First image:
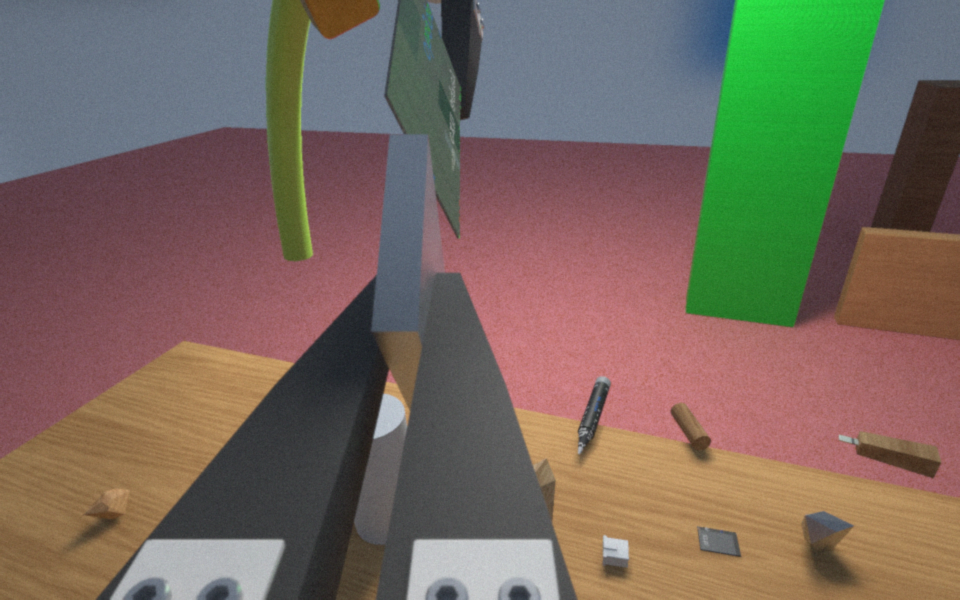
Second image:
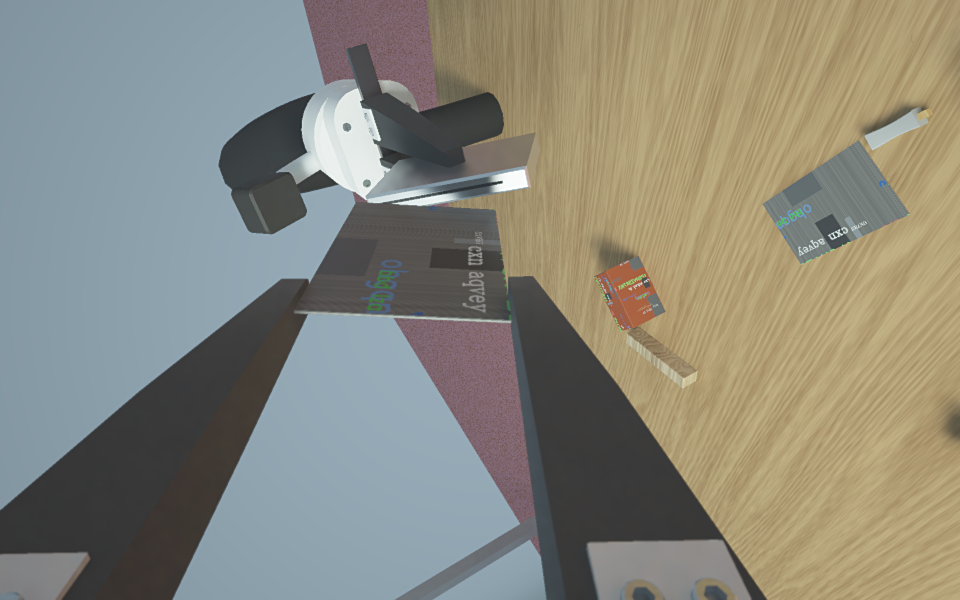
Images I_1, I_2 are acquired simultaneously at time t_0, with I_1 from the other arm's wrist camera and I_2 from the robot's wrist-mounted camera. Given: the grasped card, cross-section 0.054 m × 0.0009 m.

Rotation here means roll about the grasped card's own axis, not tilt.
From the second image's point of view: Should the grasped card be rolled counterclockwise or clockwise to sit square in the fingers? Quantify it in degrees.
4 degrees counterclockwise

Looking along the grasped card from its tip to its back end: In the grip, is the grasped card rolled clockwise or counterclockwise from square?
Counterclockwise

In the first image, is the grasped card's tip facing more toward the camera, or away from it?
Toward

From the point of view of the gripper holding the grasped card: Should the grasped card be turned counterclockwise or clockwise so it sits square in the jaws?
Counterclockwise

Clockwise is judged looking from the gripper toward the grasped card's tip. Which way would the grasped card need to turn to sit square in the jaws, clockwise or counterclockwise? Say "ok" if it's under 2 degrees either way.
Counterclockwise
